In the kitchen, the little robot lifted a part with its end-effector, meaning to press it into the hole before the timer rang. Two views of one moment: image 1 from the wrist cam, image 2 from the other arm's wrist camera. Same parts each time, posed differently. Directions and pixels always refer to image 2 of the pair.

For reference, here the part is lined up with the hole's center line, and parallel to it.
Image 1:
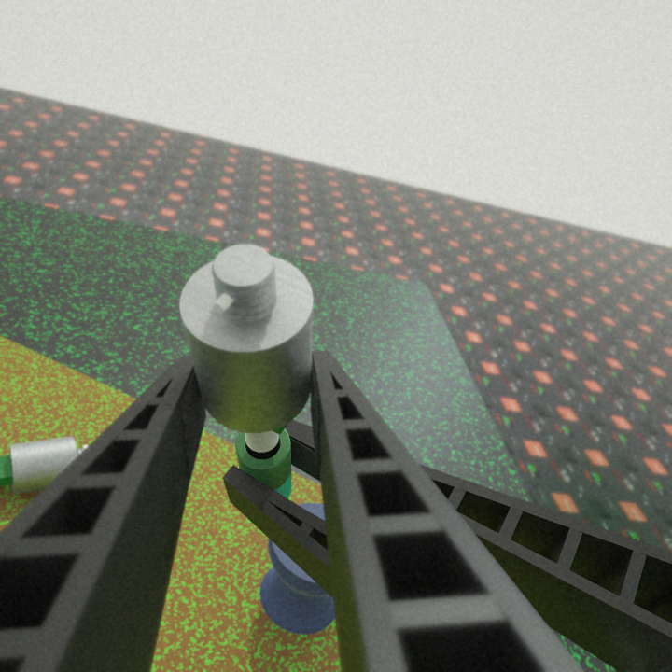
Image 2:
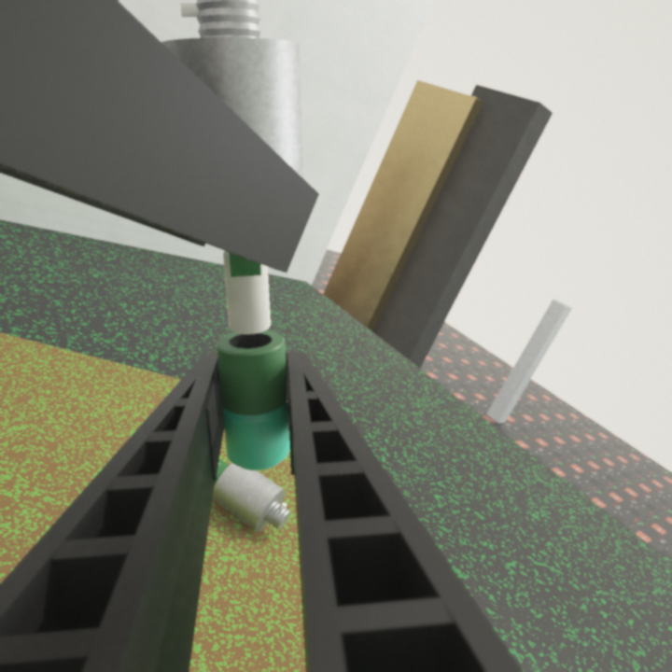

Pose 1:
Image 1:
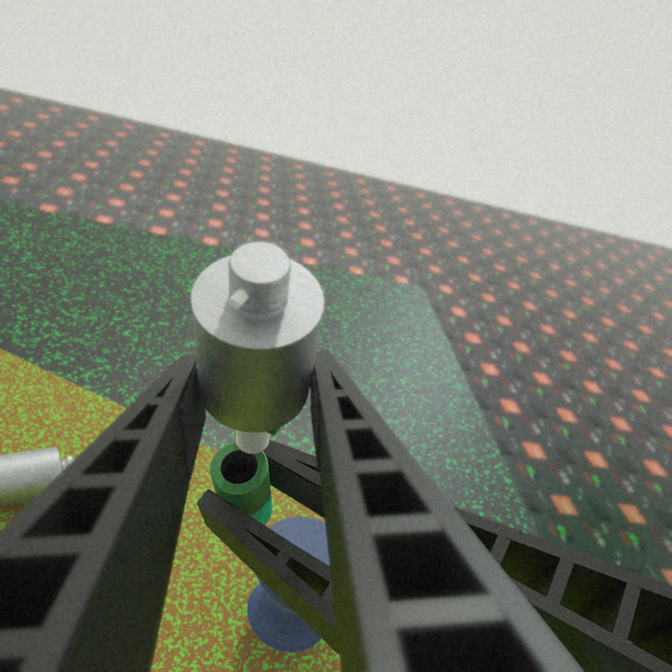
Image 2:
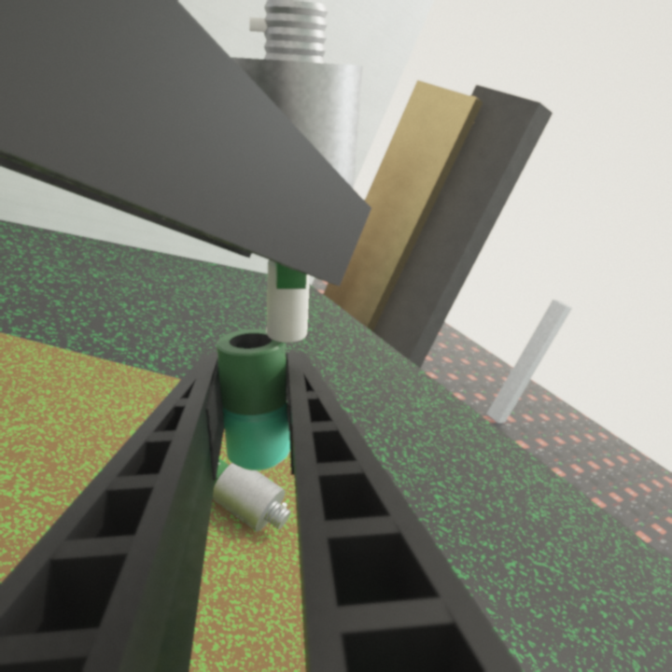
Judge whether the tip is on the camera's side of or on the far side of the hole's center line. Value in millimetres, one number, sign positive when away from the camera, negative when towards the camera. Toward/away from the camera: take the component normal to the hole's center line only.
1.4
